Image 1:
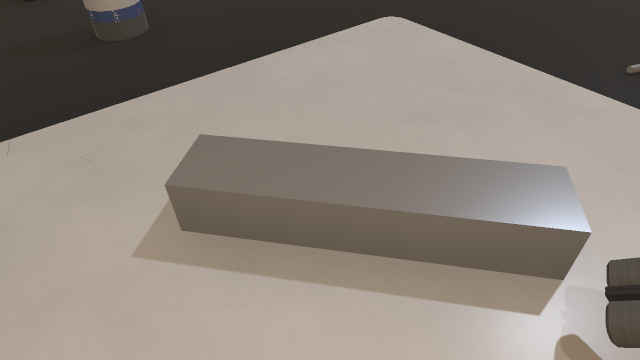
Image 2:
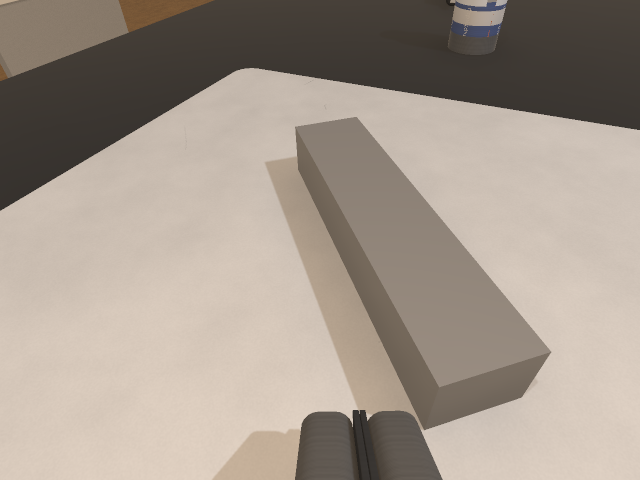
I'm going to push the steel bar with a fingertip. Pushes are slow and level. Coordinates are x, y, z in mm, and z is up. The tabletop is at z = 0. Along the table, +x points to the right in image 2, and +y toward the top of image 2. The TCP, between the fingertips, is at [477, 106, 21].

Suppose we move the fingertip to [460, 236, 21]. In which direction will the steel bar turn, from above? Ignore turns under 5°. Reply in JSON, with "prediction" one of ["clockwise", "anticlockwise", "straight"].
{"prediction": "straight"}

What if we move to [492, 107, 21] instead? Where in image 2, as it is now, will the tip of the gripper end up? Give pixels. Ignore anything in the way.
[416, 423]

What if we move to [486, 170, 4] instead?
[370, 285]
